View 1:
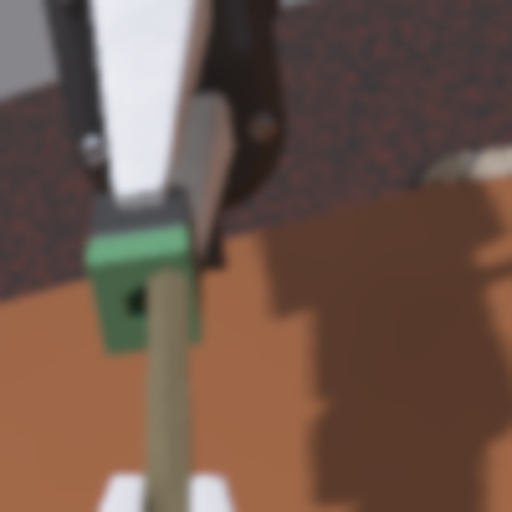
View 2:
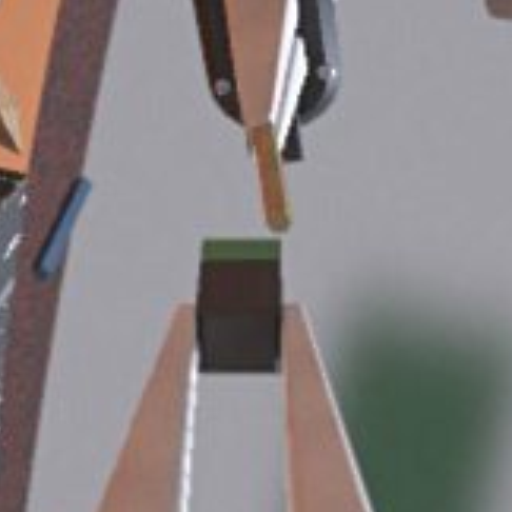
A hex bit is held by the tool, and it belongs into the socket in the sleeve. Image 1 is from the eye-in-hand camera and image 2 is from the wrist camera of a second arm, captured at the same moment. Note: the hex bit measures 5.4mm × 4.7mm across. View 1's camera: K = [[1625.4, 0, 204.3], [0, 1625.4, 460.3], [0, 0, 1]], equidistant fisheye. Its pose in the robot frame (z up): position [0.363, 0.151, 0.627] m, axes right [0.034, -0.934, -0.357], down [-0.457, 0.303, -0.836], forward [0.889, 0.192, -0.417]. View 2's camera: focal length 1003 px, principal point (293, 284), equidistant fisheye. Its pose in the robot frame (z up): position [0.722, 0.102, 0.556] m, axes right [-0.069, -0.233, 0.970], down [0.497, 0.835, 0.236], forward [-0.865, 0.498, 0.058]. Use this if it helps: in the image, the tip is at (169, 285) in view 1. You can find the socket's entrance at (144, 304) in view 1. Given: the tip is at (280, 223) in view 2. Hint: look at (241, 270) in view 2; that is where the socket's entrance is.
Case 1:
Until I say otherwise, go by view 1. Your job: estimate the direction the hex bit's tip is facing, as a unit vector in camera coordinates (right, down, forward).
[-0.01, -0.59, 0.81]
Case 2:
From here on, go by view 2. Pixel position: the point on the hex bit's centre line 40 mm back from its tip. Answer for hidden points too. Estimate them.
(266, 139)
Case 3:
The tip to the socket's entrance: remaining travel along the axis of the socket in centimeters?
0.98 cm
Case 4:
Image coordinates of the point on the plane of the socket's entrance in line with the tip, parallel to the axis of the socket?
(281, 248)
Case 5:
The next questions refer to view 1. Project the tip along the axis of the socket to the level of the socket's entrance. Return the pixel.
(170, 252)
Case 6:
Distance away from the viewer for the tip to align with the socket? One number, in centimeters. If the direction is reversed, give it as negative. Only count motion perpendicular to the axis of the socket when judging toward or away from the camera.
0.80
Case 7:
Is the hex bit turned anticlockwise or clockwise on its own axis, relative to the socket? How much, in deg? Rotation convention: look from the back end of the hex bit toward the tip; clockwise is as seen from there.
Can't tell exactly from this view: probably between 20.0 degrees clockwise and 9.0 degrees anticlockwise. A closer look or another angle would help.
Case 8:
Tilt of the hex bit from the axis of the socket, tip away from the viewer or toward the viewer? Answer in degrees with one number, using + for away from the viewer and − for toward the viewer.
-3.2
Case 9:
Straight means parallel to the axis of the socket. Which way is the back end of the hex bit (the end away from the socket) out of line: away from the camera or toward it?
Away from the camera
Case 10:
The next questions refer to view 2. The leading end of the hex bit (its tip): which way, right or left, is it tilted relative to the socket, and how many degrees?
Right, 3.4°
